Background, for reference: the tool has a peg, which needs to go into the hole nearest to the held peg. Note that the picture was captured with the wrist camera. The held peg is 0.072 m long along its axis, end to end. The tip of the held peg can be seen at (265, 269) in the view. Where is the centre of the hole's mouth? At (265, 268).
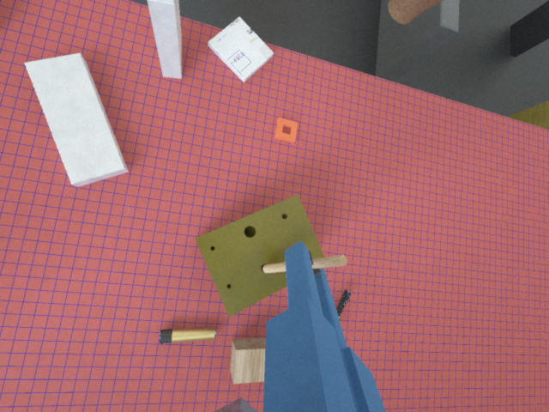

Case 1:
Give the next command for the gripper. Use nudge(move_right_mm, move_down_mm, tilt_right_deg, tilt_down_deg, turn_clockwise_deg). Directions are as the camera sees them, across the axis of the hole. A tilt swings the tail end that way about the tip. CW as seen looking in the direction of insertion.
nudge(0.4, -0.4, -25, 9, 0)
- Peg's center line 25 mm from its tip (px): (288, 266)
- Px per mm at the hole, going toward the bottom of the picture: 1.3
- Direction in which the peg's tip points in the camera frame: [-0.64, 0.23, 0.73]
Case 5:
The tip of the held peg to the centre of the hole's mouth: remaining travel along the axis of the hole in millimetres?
Can't tell exactly when looking along the axis: about 0 to 22 mm. A look from the side would settle it.
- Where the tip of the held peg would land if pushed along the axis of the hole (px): (265, 268)
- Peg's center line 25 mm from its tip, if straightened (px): (274, 273)
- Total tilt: 27°
